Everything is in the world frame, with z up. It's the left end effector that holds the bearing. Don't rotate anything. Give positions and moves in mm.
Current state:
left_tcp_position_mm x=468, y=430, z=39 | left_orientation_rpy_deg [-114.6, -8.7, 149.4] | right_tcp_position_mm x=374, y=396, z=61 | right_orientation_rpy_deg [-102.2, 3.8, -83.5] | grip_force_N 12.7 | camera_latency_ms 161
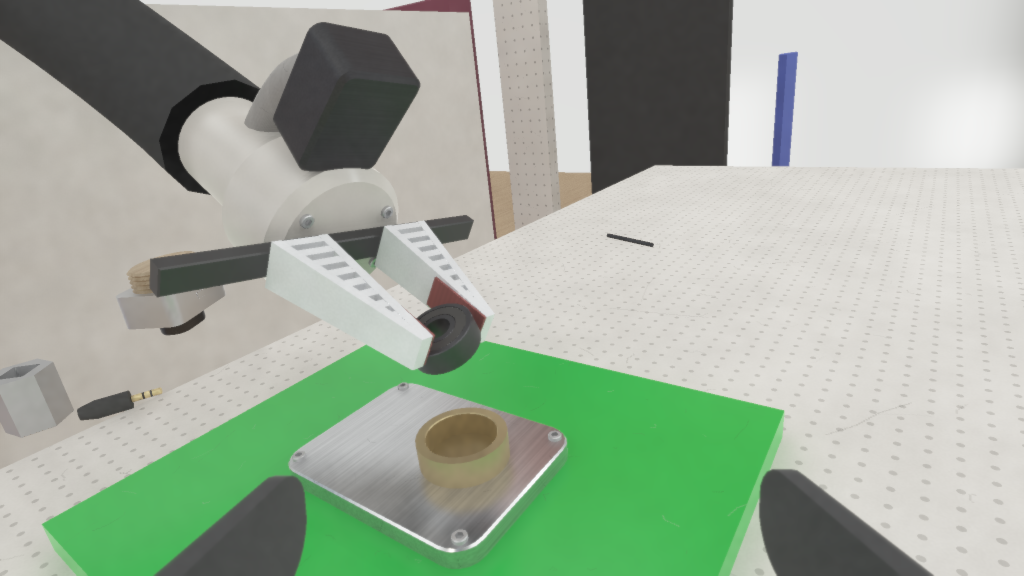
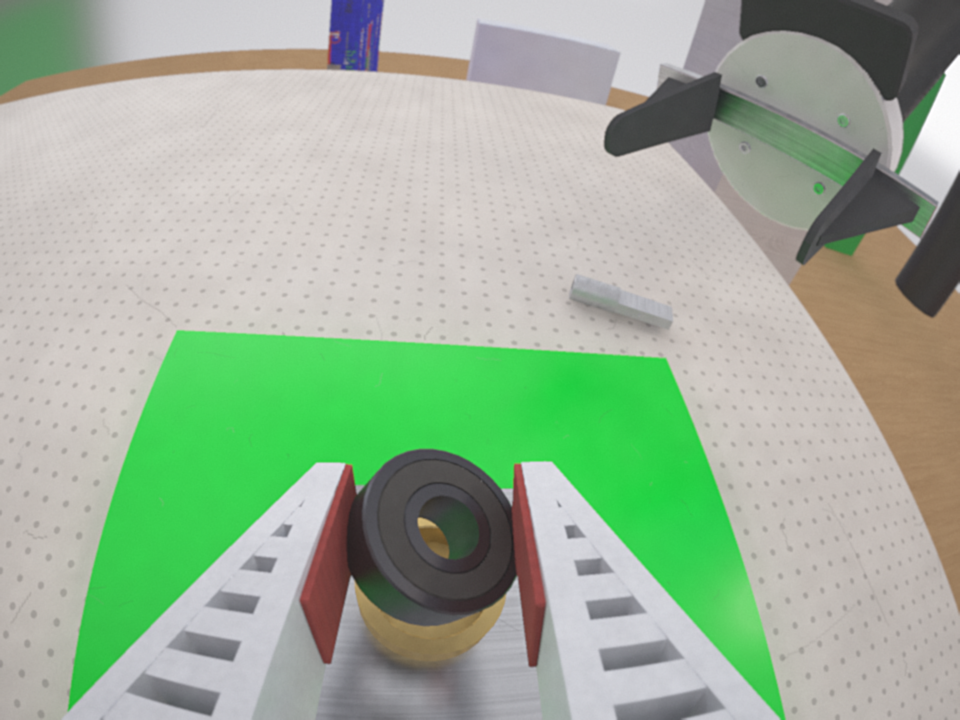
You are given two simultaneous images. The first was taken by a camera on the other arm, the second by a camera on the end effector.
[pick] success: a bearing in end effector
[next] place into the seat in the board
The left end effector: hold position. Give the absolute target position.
x=468, y=430, z=39
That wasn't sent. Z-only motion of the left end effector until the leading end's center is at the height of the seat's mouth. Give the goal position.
x=468, y=430, z=9
